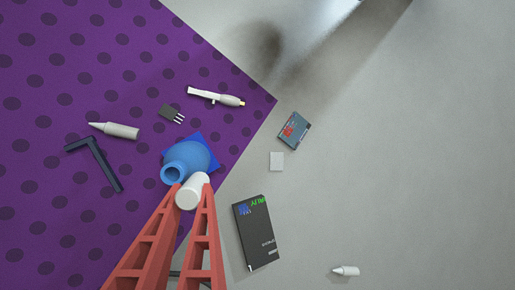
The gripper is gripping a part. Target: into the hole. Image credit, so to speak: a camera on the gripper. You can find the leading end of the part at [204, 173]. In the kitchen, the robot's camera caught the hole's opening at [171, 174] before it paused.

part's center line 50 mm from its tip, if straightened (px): [193, 192]
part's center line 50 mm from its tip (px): [188, 197]
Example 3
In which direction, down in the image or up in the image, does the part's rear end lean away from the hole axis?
down
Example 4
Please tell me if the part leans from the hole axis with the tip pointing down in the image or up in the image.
up
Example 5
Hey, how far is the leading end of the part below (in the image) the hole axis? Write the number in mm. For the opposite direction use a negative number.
-0.4
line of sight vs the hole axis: 20°
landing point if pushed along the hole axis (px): [205, 173]
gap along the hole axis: 3.2 mm
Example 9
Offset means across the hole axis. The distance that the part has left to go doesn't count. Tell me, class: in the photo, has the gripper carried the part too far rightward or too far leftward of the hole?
It has carried it too far rightward.
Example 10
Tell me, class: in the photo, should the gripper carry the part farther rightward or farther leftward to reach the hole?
It should carry it farther leftward.
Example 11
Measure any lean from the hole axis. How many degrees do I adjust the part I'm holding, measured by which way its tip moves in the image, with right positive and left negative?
-4°
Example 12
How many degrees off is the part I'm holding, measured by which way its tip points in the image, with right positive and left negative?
4°
